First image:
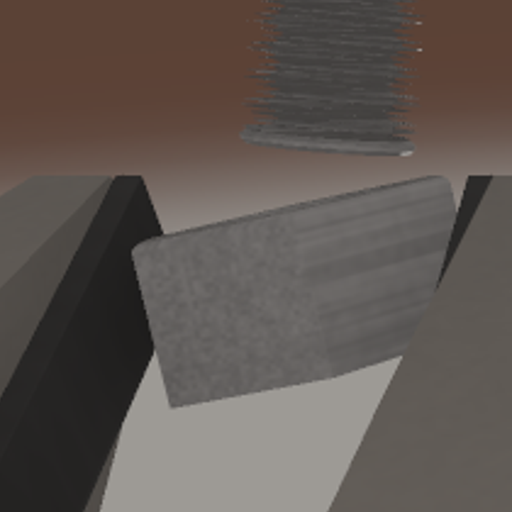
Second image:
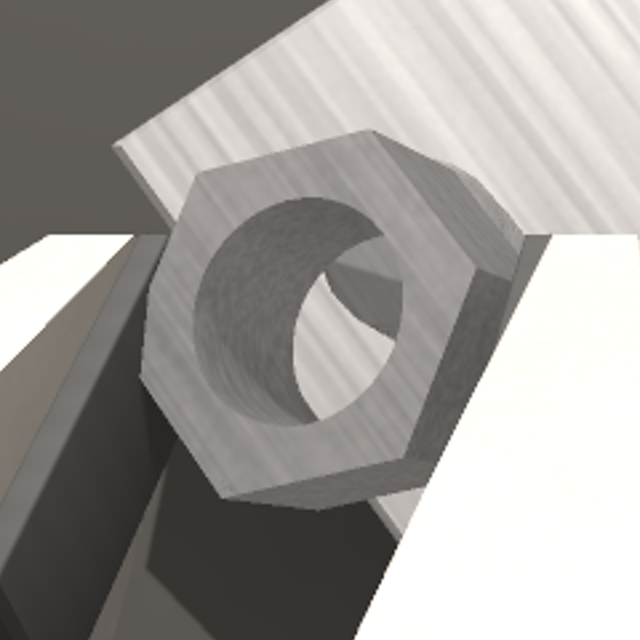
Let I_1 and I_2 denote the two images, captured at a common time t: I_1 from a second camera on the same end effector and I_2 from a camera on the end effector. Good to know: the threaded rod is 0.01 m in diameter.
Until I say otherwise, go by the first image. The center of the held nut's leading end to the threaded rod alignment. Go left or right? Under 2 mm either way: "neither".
neither
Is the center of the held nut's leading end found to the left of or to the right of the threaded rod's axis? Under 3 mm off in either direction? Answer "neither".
neither
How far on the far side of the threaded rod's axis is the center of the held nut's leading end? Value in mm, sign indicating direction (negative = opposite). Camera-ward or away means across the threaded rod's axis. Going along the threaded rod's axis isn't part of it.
-5.3
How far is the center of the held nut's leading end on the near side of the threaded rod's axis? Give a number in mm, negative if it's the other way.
5.3
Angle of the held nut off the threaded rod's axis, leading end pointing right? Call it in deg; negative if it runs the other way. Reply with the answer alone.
-17
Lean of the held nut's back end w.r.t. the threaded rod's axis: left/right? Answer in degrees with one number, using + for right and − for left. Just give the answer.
17
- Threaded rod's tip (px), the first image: [328, 148]
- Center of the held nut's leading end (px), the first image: [294, 207]
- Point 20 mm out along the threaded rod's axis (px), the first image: [300, 491]
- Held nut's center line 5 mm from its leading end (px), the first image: [315, 296]
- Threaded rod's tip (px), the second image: [411, 243]
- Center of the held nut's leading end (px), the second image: [389, 338]
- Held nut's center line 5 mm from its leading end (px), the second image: [336, 322]
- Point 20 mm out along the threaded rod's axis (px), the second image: [316, 162]
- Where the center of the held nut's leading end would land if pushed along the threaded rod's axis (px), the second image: [401, 345]
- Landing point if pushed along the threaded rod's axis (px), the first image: [298, 151]
